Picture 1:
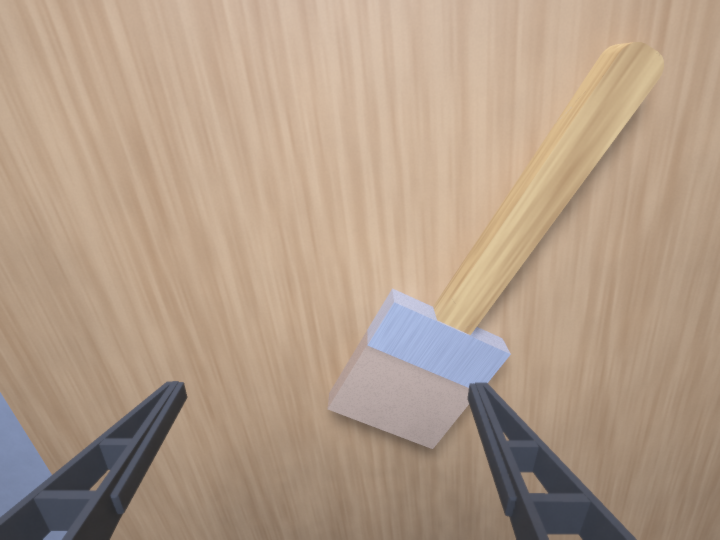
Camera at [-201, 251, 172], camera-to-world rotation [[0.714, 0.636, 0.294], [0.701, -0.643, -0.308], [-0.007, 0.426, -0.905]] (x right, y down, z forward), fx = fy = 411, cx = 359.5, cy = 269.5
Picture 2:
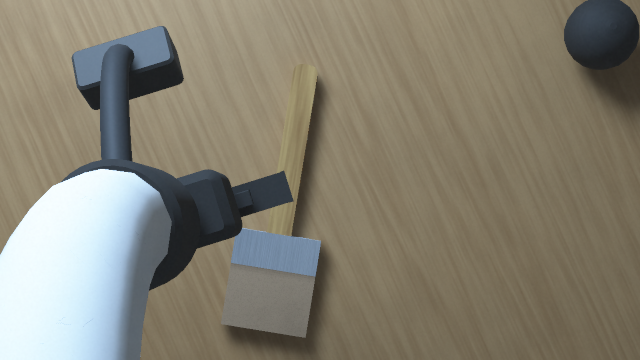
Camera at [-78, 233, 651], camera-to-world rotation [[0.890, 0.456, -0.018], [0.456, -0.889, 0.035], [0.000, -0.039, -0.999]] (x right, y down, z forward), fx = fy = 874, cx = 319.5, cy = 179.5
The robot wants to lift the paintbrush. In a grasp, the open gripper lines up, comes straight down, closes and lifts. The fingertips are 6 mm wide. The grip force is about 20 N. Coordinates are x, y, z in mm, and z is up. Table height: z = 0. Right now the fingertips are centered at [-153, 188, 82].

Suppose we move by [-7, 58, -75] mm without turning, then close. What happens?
A finger hits the paintbrush on the way in.

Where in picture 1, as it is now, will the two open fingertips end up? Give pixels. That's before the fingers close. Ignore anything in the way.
[328, 169] and [528, 169]
